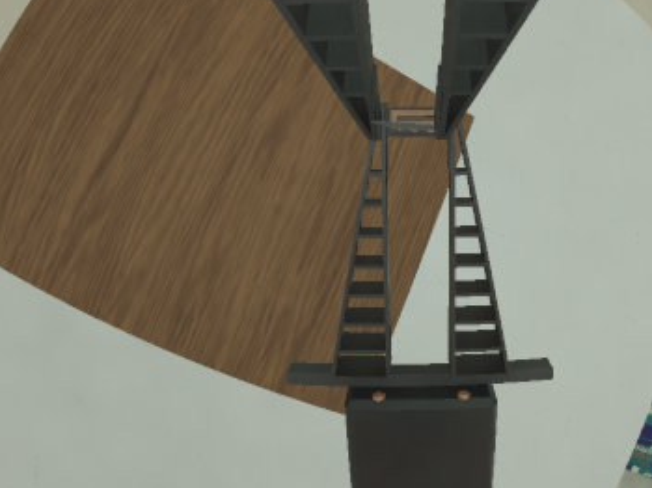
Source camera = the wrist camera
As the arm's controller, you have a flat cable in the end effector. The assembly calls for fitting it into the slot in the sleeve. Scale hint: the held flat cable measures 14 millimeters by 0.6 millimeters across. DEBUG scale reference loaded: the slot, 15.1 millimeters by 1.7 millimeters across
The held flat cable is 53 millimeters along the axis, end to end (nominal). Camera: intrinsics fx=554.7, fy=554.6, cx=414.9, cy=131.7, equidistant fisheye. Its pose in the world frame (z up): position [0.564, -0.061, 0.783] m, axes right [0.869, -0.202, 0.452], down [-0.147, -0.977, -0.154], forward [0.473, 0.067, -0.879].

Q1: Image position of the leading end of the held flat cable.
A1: [420, 130]

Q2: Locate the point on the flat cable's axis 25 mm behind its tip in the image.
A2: [412, 127]

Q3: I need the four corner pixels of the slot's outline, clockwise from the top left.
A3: [397, 116], [439, 115], [439, 120], [397, 121]

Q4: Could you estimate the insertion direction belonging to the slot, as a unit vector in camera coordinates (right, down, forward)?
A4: [-0.01, 0.09, 1.00]

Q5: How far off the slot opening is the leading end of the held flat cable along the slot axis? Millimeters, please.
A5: Can't tell exactly from nearly end-on: probably 4 to 25 mm. A side view would help.

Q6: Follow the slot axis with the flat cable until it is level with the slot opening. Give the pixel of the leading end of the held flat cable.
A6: [419, 134]

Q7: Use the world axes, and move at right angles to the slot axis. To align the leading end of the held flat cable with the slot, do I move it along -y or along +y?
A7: +y

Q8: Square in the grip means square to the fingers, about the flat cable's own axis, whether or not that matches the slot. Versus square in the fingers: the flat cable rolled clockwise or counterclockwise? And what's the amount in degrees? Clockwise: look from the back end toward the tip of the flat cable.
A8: 4.1° clockwise

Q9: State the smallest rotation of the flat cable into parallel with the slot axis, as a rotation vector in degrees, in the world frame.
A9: [-2, 7, -1]

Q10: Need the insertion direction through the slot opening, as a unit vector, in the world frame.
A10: [0.45, -0.02, -0.89]

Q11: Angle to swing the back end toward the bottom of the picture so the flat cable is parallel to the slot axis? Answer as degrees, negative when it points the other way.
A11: -3.4

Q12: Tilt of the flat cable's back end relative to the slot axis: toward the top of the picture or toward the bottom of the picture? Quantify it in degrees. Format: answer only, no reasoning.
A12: 3.4° down

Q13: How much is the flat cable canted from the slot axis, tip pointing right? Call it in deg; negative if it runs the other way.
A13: 6.3

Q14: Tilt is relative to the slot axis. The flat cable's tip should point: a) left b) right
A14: a

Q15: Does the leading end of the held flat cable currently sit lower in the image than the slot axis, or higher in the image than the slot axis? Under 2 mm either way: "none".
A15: lower

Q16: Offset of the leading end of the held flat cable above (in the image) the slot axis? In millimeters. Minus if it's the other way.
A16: -6

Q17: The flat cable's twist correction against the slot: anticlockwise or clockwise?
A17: The twist correction is anticlockwise.

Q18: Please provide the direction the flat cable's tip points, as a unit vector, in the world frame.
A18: [0.55, 0.02, -0.83]

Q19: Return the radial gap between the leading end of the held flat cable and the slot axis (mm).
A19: 6
